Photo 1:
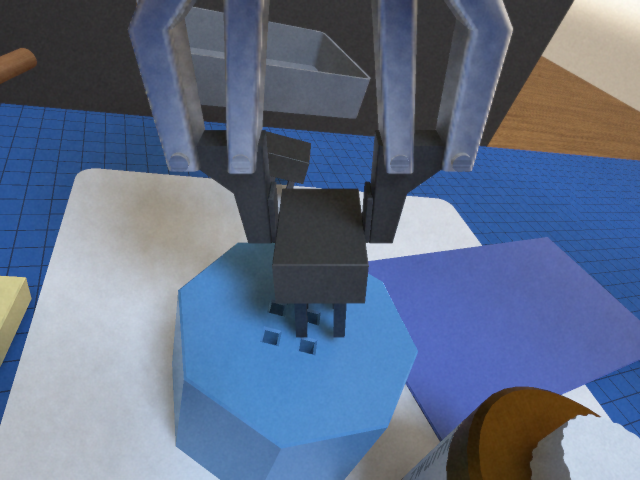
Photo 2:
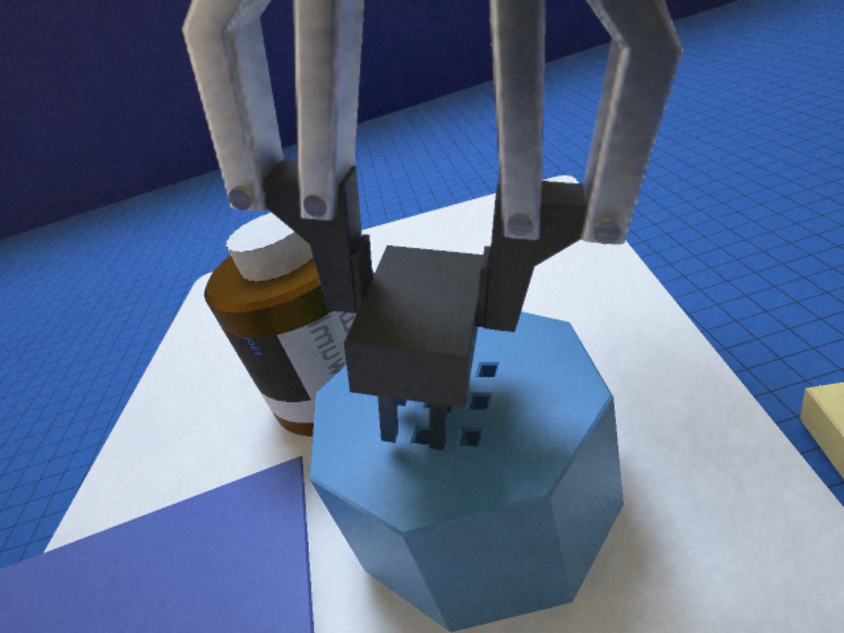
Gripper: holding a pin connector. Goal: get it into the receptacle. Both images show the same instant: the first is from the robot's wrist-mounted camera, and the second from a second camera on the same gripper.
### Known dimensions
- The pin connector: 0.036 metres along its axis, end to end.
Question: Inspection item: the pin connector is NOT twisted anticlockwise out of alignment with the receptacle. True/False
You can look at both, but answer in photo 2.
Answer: False
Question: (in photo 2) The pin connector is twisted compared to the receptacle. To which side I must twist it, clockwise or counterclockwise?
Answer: Clockwise
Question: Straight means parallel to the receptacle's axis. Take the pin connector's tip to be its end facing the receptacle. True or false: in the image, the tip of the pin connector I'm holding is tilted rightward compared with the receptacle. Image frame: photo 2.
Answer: False
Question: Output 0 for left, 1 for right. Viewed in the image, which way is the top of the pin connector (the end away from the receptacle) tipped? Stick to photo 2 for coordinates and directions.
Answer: 1
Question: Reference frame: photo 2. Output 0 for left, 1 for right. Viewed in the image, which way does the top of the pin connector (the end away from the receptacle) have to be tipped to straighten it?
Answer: 0
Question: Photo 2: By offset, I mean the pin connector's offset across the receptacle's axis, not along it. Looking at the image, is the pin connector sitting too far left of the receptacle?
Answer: Yes
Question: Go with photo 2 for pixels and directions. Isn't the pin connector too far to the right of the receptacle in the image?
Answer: No
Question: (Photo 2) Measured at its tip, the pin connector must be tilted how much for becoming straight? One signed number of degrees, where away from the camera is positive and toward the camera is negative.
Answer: -7.3°
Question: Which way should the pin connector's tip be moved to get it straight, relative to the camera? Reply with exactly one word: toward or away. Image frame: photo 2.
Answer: toward
